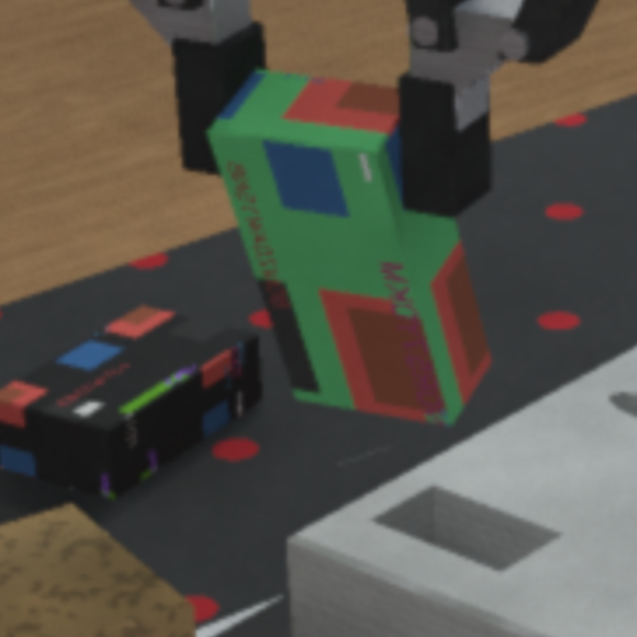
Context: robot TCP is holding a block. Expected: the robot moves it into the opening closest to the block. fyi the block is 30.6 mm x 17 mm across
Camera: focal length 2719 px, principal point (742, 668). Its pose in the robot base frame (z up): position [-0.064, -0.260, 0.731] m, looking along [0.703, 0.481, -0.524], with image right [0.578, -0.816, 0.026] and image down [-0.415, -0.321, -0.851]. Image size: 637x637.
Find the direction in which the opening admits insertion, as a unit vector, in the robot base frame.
[0.00, 0.00, -1.00]
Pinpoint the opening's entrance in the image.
(466, 527)
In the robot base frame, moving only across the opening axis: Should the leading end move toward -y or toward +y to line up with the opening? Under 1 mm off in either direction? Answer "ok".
-y
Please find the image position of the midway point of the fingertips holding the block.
(336, 179)
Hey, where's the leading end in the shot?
(394, 382)
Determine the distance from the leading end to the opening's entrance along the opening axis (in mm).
31
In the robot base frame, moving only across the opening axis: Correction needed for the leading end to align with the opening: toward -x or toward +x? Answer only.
+x
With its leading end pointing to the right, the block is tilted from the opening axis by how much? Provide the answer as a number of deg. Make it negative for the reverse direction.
10.5
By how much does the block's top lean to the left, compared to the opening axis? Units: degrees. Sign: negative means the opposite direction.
10.5
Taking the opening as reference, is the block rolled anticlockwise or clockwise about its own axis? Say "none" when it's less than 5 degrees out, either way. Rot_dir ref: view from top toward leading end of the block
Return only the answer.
Anticlockwise
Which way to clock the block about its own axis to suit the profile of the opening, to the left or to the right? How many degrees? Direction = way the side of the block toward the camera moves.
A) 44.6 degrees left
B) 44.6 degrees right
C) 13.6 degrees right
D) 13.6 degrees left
D
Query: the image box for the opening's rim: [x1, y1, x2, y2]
[369, 484, 563, 572]
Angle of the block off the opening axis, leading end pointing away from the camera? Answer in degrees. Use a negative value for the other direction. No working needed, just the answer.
15.2
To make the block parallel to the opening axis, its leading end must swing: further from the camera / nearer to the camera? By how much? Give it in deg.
15.2 degrees nearer
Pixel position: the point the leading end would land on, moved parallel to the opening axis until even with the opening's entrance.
(401, 534)
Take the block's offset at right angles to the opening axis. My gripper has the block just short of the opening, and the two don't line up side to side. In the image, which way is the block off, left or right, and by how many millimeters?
Left, 12 mm
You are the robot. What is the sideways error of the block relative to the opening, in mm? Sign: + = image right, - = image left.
-12 mm
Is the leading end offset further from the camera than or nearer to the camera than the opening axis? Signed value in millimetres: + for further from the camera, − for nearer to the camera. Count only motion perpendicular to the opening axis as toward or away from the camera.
-2
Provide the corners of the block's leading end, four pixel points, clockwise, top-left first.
(340, 340), (488, 365), (450, 426), (300, 399)
